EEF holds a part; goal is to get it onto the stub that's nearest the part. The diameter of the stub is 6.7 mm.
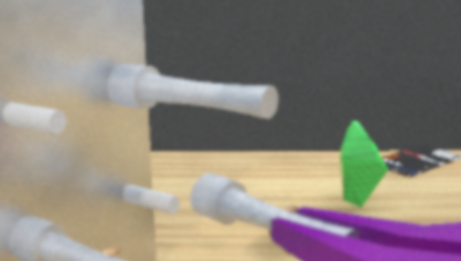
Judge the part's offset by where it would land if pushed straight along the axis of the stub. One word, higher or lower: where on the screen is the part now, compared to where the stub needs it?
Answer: higher
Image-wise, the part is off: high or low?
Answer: High
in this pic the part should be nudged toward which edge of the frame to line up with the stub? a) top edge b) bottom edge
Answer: b
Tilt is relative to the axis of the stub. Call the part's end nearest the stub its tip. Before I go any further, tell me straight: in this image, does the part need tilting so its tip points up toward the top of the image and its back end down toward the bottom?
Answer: No
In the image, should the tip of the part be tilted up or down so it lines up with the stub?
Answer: down
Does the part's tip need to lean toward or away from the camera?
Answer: It needs to lean toward the camera.
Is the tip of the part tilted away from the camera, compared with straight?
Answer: Yes
